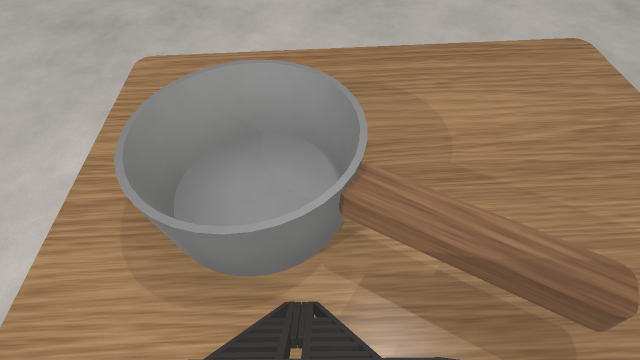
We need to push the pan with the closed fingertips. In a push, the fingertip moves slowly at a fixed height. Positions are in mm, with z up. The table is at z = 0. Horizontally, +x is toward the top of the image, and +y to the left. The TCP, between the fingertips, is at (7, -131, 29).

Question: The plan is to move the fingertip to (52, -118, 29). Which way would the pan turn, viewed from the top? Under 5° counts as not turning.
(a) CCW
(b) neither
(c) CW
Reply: b

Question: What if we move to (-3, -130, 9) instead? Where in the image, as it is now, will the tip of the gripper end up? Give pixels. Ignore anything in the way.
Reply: (302, 347)

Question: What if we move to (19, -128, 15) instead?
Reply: (297, 291)

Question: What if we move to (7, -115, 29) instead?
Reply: (262, 307)

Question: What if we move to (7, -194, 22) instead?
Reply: (461, 311)
